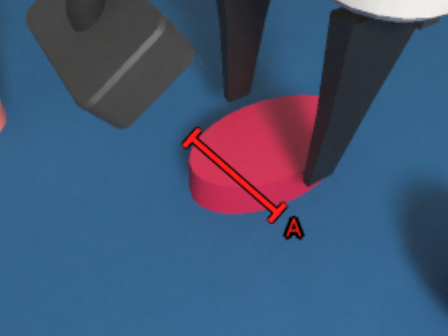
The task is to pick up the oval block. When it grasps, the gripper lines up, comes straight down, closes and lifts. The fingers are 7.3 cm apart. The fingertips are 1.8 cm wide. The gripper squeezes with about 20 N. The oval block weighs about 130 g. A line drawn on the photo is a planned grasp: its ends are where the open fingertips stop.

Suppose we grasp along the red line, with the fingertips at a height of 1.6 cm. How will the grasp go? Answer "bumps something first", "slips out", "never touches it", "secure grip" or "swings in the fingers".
secure grip
